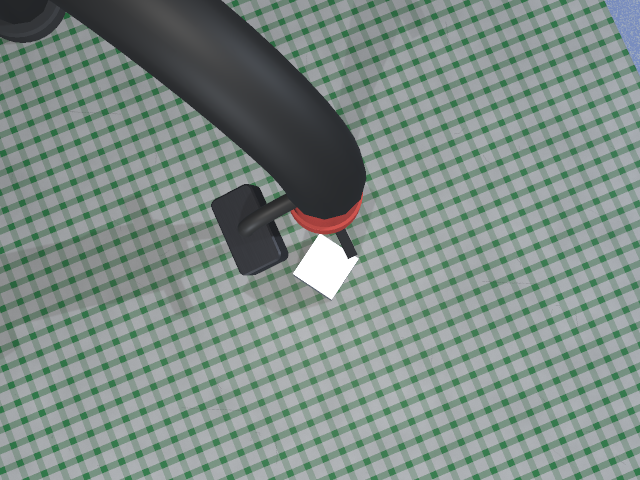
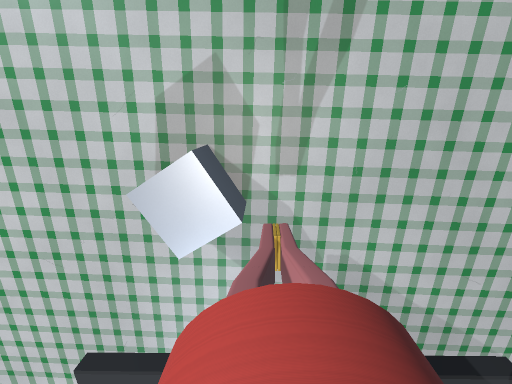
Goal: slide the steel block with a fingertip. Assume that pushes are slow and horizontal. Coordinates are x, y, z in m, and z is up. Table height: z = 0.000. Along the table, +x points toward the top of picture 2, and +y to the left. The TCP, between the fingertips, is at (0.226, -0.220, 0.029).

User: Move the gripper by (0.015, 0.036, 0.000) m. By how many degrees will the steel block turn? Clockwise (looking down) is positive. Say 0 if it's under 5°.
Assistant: -8

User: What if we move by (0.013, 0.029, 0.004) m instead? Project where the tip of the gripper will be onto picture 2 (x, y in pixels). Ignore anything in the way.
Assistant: (224, 220)

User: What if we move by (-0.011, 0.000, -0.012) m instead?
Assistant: (273, 245)

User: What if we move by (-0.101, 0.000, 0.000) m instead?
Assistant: (272, 366)

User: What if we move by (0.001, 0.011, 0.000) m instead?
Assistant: (257, 237)

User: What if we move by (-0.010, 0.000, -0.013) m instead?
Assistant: (274, 243)
